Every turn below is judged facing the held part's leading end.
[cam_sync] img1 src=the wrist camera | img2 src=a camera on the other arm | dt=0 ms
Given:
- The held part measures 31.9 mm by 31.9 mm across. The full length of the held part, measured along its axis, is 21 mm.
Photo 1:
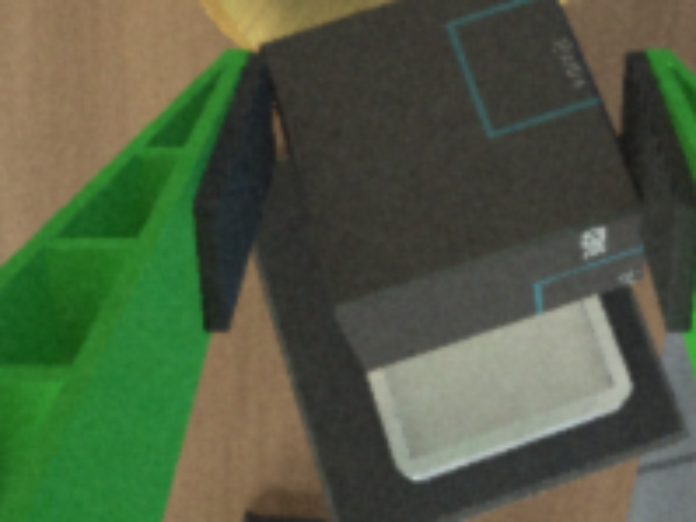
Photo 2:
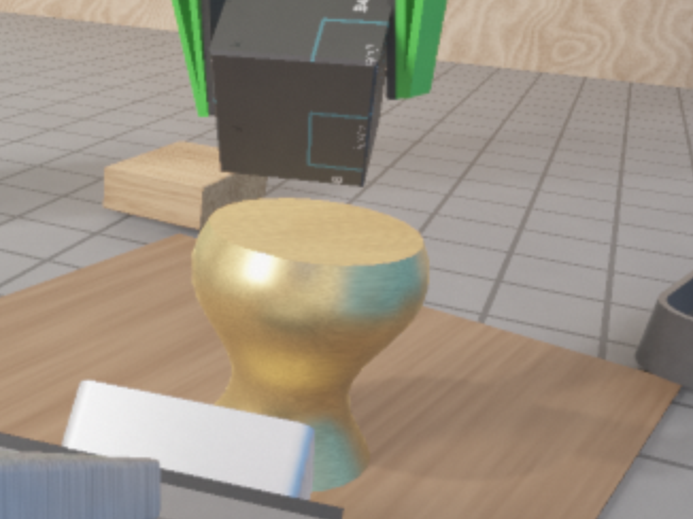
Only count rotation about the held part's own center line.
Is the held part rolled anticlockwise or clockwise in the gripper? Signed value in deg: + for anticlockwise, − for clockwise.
-18
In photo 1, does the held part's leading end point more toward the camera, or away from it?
Away
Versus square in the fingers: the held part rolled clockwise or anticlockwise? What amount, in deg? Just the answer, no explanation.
Clockwise, 18 degrees
